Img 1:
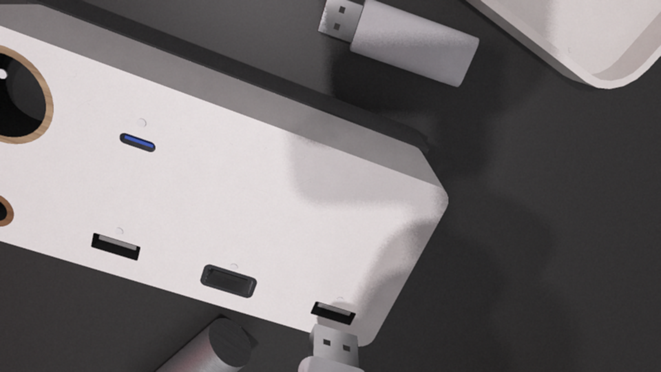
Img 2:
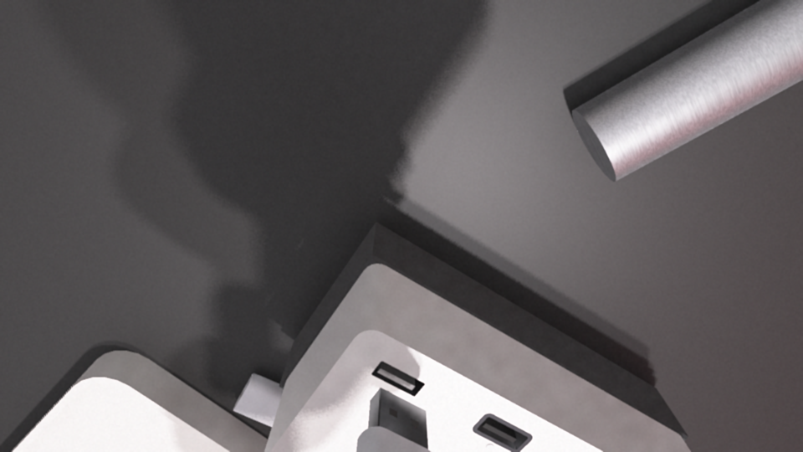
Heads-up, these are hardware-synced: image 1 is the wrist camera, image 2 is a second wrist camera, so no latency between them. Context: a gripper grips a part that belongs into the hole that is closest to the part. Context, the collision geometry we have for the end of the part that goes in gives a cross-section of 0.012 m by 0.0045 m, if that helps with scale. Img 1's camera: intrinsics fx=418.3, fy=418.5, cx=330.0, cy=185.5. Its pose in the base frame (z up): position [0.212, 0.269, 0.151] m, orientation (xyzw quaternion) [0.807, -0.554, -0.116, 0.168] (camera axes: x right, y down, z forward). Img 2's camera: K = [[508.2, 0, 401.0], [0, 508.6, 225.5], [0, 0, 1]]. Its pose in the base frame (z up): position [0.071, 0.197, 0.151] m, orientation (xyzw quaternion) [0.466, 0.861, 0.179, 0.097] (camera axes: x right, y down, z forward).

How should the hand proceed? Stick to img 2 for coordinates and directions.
It's lined up and straight, so slide it straight in.
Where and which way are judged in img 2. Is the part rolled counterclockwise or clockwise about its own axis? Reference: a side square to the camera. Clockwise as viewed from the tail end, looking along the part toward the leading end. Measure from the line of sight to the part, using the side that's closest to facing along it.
Clockwise
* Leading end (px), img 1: (333, 335)
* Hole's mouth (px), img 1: (333, 313)
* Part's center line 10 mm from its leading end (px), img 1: (333, 365)
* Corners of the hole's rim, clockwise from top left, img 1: (315, 300), (356, 313), (350, 325), (309, 313)
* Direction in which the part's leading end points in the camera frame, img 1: [0.00, -0.40, 0.92]
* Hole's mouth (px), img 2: (398, 379)
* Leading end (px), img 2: (398, 405)
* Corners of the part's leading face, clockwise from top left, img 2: (380, 386), (426, 410), (415, 423), (369, 400)
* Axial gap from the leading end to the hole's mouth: 8.4 mm
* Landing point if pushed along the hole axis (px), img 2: (398, 379)
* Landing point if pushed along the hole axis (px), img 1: (333, 313)
